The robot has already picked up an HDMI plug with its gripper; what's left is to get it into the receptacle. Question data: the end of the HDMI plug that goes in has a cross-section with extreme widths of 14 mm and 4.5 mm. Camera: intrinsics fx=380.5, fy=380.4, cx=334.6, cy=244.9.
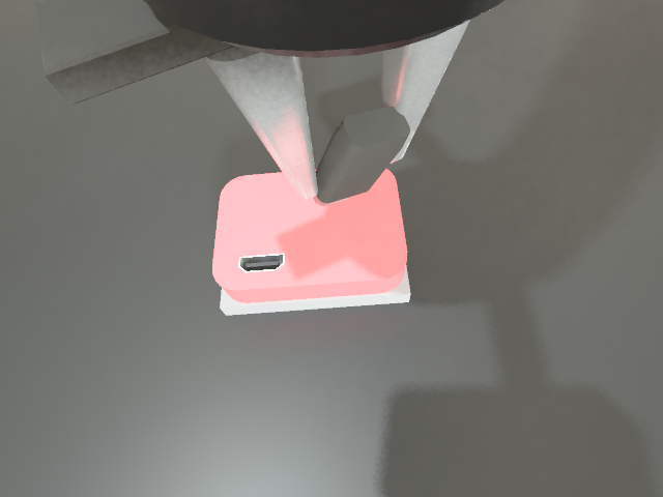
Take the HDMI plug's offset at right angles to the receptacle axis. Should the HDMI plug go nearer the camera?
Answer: Yes

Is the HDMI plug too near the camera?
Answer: No

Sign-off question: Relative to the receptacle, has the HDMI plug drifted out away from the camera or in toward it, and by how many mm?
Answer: Out away from the camera, 11.3 mm

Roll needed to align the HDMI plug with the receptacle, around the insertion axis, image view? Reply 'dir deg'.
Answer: cw 22.1

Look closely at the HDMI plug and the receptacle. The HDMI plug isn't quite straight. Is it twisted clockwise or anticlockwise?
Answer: anticlockwise

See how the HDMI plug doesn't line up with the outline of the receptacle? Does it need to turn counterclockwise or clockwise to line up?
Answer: clockwise

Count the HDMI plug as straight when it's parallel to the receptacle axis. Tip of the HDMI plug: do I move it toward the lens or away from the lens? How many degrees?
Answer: Toward the lens, 14.3°

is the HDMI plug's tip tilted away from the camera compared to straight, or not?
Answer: yes

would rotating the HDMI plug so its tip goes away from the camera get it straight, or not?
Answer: no

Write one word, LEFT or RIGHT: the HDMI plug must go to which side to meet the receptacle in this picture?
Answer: LEFT

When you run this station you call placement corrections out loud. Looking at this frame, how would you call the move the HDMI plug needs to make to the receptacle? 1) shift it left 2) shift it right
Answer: 1

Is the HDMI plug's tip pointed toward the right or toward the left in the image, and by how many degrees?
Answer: Toward the left, 16.3°
